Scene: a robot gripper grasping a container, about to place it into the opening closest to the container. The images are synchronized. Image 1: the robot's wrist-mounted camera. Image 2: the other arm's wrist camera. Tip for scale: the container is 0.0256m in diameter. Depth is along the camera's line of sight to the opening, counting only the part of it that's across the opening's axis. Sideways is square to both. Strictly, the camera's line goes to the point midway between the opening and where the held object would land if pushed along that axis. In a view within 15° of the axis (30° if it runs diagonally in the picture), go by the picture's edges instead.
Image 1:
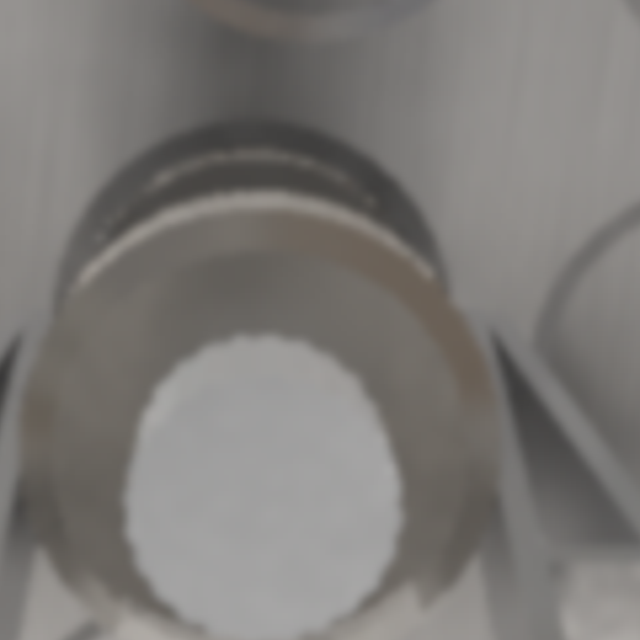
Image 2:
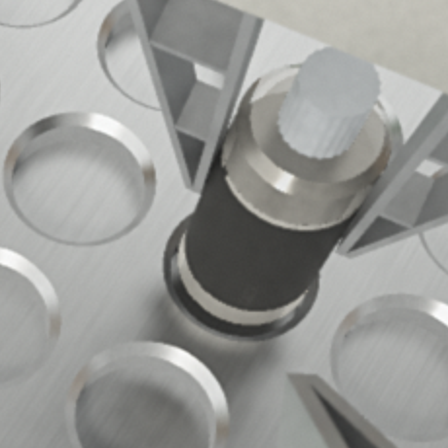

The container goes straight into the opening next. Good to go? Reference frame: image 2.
Yes. It's lined up and straight, so push it straight in.
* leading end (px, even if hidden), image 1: (252, 319)
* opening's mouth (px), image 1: (252, 321)
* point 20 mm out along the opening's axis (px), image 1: (251, 362)
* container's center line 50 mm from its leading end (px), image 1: (260, 450)
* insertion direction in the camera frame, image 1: [0.00, -0.16, 0.99]
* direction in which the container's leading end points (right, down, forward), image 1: [-0.01, -0.16, 0.99]
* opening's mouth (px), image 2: (241, 269)
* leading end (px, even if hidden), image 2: (241, 268)
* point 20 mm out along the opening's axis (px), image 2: (266, 219)
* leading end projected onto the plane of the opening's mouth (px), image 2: (241, 269)
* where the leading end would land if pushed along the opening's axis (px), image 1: (252, 318)
